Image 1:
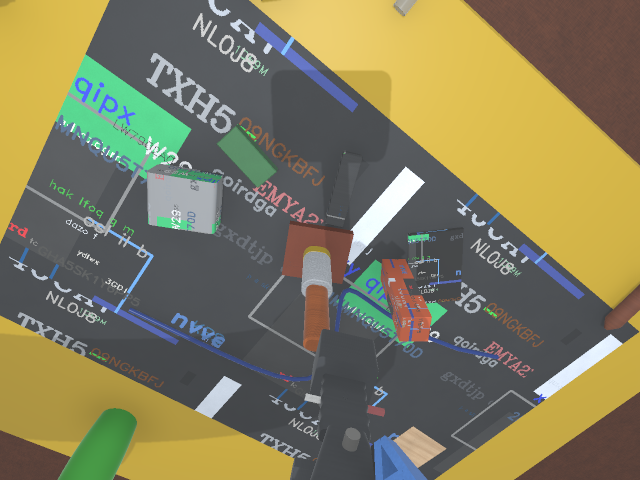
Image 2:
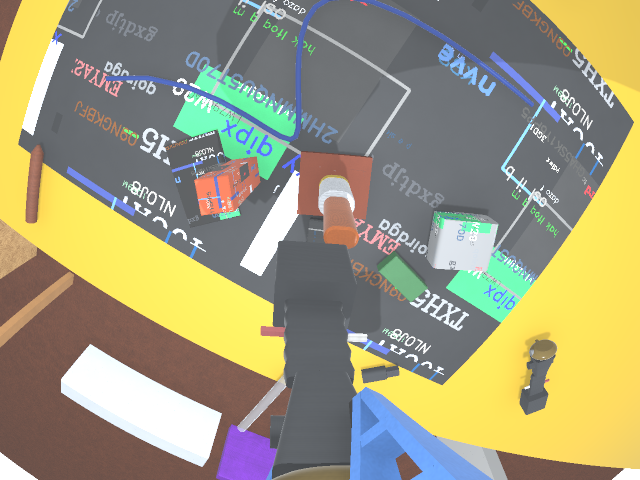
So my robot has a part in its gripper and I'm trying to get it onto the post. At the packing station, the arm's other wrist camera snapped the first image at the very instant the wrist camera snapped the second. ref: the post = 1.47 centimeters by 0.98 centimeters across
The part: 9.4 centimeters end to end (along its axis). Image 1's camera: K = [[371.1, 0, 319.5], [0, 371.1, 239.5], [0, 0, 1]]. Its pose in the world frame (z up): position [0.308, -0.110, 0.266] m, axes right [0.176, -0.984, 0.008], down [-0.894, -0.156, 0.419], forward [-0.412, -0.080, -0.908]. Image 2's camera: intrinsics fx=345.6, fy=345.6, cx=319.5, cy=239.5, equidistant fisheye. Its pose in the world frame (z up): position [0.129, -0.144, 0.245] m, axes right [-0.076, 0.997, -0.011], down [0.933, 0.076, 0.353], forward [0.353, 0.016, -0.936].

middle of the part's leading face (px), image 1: (343, 352)
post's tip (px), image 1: (316, 345)
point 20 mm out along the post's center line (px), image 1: (316, 374)
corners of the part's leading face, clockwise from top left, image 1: (322, 327), (374, 340), (363, 377), (312, 365)
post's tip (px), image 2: (341, 238)
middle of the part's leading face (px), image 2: (310, 265)
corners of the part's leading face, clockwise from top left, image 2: (277, 239), (347, 244), (339, 289), (274, 285)
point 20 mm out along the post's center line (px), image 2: (344, 258)
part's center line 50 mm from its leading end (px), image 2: (318, 368)
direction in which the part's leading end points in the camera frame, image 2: [-0.07, -0.50, 0.86]
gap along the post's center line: 11.6 mm
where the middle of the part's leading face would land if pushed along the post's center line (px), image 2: (311, 254)
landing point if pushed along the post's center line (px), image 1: (341, 337)
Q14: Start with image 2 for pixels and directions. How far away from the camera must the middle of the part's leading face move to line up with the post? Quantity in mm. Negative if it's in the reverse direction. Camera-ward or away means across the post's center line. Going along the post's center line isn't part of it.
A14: -6.7
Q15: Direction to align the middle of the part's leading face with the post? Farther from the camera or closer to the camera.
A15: closer
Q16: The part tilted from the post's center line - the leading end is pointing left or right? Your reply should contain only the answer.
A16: left
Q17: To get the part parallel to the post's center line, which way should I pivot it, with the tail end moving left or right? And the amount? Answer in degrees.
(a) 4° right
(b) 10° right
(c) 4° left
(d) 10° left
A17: c
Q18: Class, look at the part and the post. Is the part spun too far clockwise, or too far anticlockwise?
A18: clockwise
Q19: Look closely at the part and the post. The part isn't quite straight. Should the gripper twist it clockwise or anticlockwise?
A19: anticlockwise
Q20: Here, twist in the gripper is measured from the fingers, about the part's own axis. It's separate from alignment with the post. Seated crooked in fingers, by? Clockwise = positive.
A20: -30°
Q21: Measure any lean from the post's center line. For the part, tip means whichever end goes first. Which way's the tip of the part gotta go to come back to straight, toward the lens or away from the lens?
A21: Away
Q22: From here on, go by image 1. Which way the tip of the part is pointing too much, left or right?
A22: It points too much to the right.
